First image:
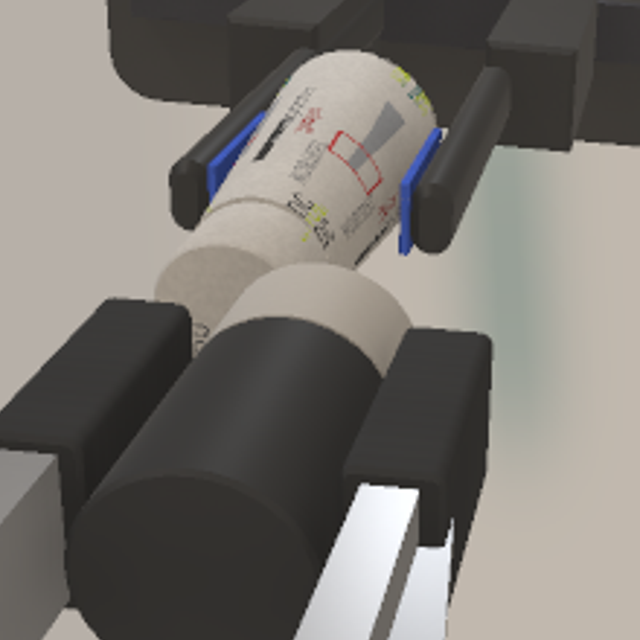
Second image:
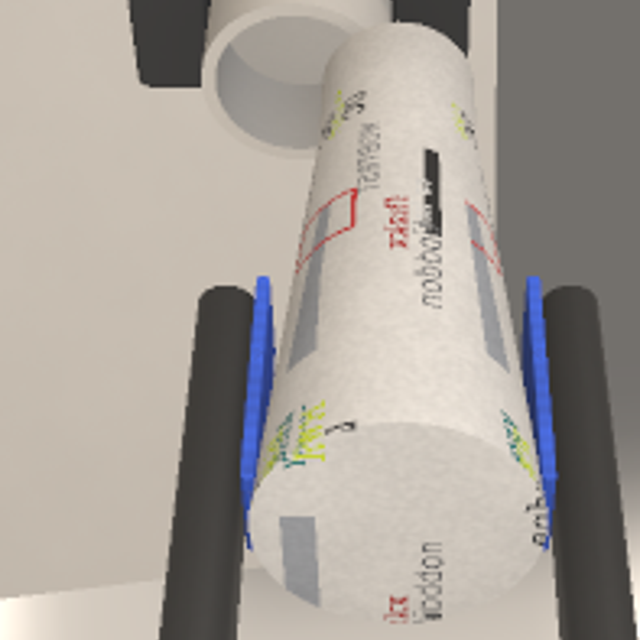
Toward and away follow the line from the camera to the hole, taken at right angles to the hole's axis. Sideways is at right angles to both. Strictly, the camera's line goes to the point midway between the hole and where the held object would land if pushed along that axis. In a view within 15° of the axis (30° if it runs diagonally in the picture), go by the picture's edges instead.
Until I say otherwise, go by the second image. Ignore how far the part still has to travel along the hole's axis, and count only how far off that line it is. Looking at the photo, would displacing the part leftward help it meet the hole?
Yes
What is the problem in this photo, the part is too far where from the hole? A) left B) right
B
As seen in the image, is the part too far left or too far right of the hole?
Too far right
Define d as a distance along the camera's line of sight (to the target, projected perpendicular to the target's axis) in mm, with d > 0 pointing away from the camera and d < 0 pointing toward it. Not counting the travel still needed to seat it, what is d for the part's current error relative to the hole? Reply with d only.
-3
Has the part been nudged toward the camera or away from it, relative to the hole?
Toward it
